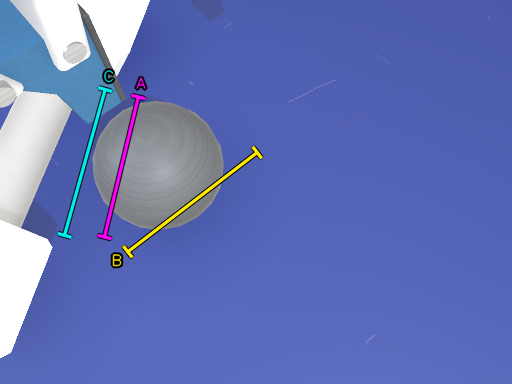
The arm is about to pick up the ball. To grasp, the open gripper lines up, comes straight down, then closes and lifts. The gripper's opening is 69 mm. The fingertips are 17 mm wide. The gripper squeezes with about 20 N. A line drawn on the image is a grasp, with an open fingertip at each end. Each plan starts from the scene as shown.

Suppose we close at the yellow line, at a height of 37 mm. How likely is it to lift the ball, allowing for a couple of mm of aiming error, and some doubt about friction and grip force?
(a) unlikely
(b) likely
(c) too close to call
a

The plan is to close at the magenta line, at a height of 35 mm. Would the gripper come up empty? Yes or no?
No
